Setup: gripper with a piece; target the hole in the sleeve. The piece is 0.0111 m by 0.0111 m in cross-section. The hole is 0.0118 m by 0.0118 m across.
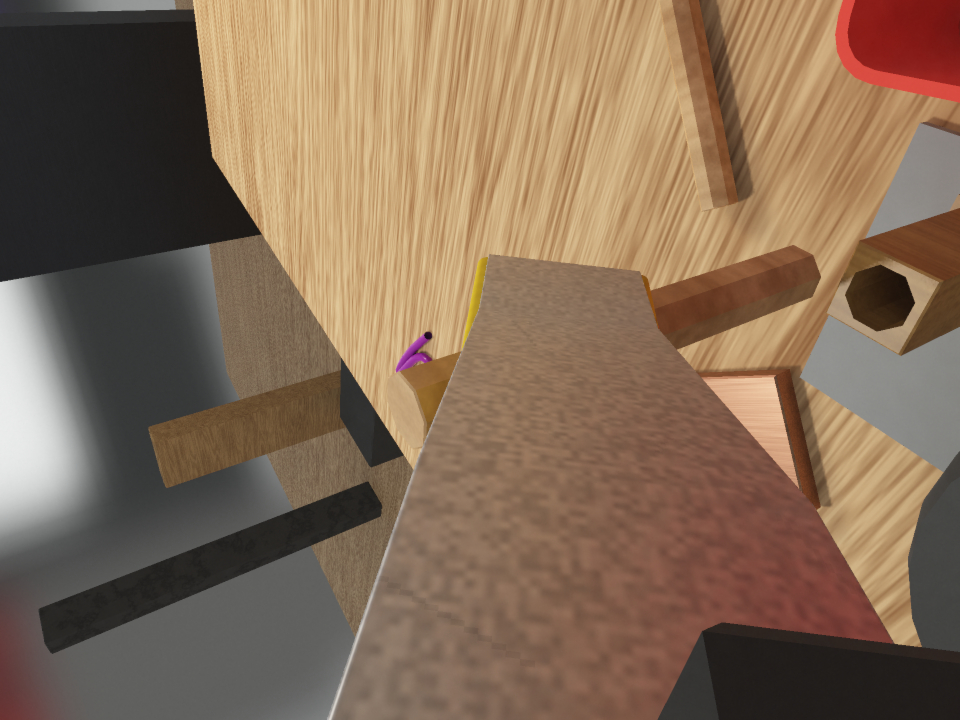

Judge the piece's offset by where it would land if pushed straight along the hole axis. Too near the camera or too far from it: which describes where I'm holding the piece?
Too far from it.
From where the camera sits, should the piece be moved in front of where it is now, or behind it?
in front
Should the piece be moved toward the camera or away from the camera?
toward the camera
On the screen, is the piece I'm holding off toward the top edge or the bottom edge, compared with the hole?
top
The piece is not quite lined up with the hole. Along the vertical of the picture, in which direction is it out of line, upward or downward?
Upward
